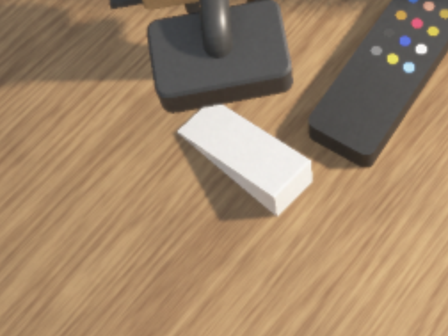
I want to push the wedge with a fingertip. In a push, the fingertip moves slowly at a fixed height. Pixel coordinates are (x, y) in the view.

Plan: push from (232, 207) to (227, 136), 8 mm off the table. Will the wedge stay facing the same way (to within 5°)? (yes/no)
no
